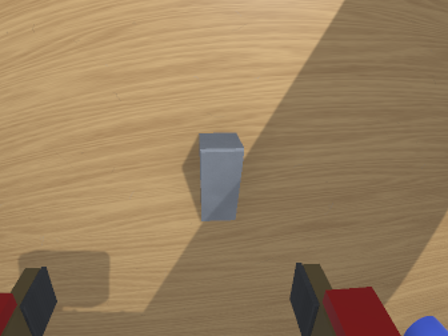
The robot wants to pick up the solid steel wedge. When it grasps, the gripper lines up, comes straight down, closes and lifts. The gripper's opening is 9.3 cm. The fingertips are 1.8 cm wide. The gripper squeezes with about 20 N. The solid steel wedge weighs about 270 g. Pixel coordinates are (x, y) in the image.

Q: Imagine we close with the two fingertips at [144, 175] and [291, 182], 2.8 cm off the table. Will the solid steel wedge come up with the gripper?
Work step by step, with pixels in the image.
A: Way in: clear.
The fingers overlap it by 0.4 cm from their tips.
Width at the pads: 2.5 cm
Once gripped, the pads press on it about 5° from head-on.
Weight: about 270 g
Center of mass: [219, 171], 0.7 cm horizontally from the middle of where it's gripped
The pads can hold that.
Answer: Yes
